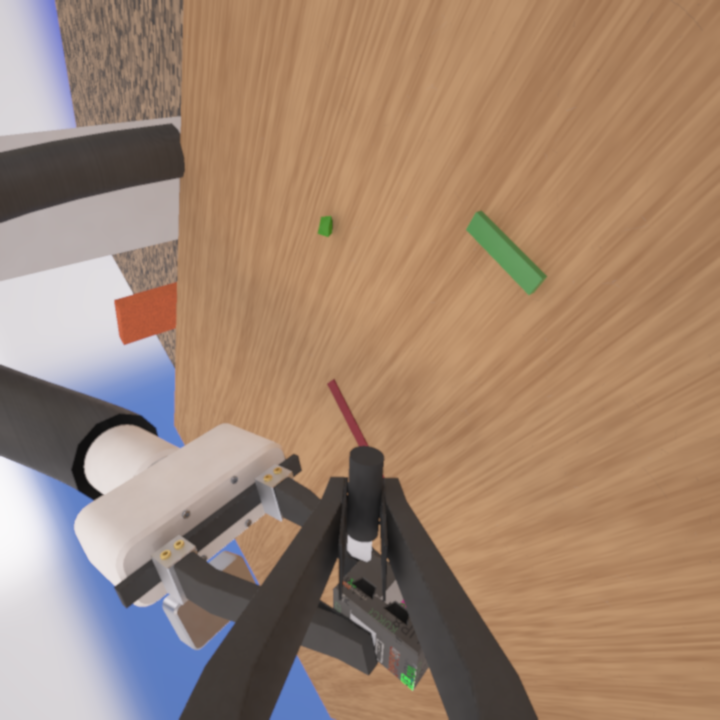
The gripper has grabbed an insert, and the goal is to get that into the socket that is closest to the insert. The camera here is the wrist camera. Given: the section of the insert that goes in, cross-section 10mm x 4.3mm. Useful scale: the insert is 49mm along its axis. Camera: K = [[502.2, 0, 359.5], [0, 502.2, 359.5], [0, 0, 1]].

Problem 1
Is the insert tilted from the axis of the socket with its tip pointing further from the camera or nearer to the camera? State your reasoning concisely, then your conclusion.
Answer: If it were straight, the insert would be seen about 36° from end-on
It's seen about 42° from end-on
Its rear end leans 42 - 36 = 6° further from the camera, so its tip points nearer to the camera
Final answer: Nearer
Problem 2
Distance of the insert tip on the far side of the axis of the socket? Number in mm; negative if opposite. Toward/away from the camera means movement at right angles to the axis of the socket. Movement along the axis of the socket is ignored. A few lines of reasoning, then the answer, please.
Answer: Tip at (361, 556), socket at (365, 586)
Gap along the axis ≈ 24.3 mm
Pushed straight in, it lands at (360, 592)
Its miss has a component of 6.7 px nearer to the camera
Scale that way ≈ 2.19 px/mm
Offset = 6.7 / 2.19 = 3.1 mm
Final answer: -3.1
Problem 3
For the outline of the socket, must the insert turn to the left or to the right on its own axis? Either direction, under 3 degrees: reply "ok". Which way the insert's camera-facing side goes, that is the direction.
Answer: Left
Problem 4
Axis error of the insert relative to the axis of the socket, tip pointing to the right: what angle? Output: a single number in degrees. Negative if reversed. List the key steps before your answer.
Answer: Tip at (361, 556)
30 mm back along its center line: (364, 497)
If it were straight, that would be at (362, 504)
The difference has a component of 1.8 px to the right
At about 2.74 px/mm, that's 1.8 / 2.74 = 0.7 mm
Its rear end leans asin(0.7 / 30) = 1° that way, so its tip points to the left
Final answer: -1
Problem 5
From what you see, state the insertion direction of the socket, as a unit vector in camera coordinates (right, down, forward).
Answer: [-0.02, 0.84, 0.54]
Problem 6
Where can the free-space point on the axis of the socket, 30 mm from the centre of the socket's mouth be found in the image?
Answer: (367, 540)
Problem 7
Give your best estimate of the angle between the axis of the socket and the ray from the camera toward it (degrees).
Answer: 33
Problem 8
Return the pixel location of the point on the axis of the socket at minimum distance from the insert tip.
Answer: (367, 549)
